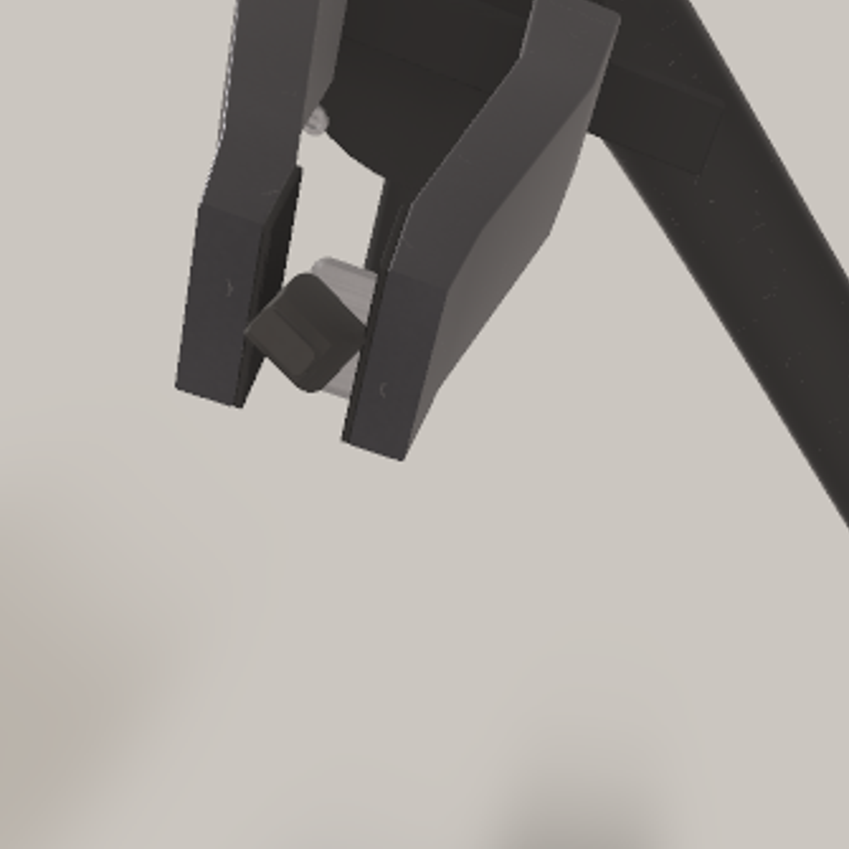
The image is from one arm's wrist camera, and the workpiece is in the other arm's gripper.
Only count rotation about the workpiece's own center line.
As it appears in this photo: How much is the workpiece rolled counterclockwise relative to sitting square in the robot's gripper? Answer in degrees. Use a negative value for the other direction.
-29
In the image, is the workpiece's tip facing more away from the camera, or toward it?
Toward
